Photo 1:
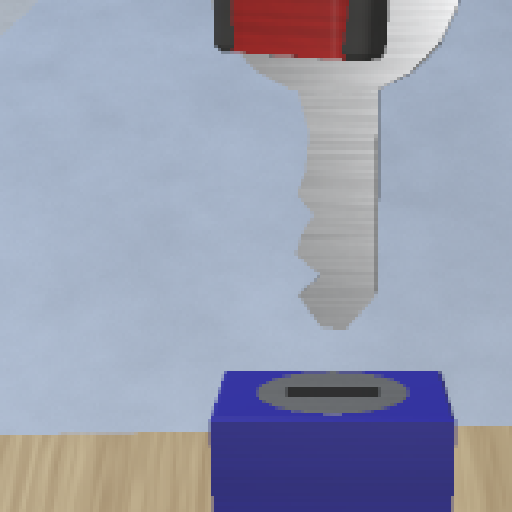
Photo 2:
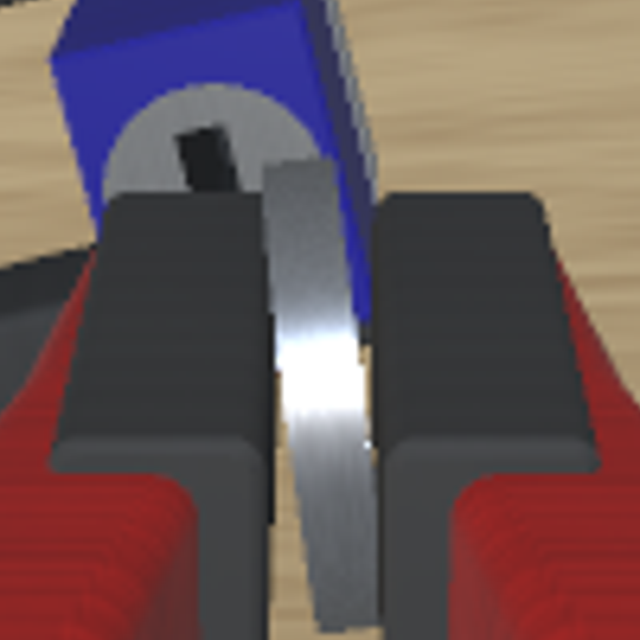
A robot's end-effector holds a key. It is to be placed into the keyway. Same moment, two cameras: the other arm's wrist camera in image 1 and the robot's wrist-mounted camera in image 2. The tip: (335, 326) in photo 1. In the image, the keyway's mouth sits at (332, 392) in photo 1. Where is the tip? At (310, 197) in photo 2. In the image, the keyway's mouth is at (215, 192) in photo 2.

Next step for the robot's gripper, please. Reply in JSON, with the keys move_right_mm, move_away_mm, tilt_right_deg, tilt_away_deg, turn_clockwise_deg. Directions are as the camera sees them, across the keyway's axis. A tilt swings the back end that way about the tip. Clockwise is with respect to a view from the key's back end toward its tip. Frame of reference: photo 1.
{"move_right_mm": -0.2, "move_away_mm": -5.8, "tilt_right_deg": 0, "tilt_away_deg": -3, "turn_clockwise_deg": -7}

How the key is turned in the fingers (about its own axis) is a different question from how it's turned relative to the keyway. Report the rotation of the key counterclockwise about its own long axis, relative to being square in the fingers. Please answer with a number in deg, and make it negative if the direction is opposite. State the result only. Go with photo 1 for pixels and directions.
7
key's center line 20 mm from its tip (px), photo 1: (335, 97)
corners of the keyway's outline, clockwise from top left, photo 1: (287, 387), (378, 387), (379, 396), (286, 396)
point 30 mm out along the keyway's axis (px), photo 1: (332, 32)
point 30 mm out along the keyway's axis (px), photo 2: (183, 377)
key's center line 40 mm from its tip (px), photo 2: (333, 468)
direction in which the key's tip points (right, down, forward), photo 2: [-0.04, -0.22, 0.97]
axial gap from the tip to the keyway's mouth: 0.0045 m
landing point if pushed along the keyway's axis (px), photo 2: (311, 174)
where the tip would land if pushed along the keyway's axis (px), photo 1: (335, 374)
